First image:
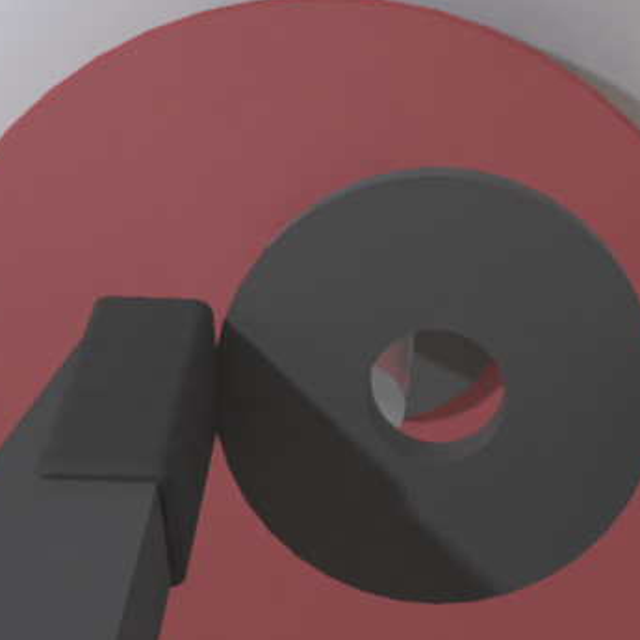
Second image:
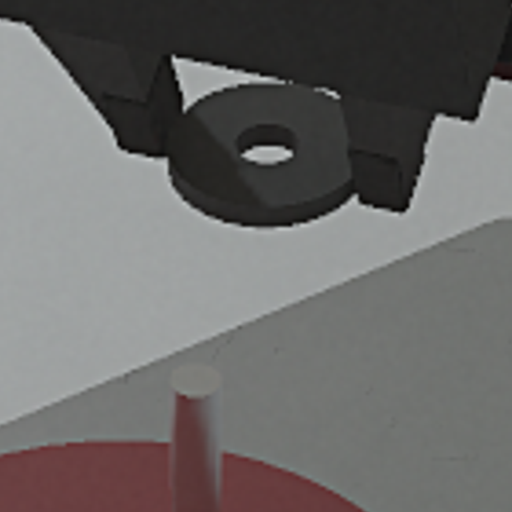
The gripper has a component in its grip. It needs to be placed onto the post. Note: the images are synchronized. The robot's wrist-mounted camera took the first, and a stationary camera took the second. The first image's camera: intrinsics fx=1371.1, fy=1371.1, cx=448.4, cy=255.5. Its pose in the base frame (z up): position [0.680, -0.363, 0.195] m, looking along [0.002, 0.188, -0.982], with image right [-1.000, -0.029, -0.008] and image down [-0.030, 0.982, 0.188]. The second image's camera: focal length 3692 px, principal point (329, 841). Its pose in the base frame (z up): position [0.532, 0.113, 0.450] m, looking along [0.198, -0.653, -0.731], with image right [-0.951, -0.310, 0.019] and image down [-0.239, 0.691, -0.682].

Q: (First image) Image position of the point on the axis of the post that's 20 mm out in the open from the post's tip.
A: (346, 474)

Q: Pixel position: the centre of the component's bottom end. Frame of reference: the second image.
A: (268, 165)

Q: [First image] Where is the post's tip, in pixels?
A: (362, 406)

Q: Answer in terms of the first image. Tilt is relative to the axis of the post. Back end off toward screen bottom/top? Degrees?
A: Toward screen bottom, 2°

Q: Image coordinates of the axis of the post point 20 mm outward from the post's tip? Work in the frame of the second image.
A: (194, 282)

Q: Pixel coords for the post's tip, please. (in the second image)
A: (195, 379)

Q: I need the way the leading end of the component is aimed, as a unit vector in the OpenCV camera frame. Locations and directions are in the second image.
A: [0.01, 0.67, 0.75]

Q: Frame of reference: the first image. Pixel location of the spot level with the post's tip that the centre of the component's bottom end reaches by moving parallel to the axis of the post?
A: (443, 280)

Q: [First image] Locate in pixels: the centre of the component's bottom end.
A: (437, 378)

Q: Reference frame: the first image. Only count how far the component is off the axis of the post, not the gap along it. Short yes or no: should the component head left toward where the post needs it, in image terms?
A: Yes

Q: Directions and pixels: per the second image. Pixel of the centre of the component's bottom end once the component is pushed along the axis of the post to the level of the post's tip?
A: (266, 341)

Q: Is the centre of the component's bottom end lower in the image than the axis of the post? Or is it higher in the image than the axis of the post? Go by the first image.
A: Higher

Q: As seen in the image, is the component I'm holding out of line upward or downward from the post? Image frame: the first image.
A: upward

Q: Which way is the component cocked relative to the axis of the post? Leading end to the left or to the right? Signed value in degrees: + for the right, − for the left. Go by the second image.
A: 2

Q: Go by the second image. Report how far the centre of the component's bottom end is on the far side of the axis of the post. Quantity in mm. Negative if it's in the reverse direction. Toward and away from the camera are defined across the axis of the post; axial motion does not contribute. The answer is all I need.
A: 9.9

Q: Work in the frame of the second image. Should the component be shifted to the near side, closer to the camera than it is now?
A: Yes
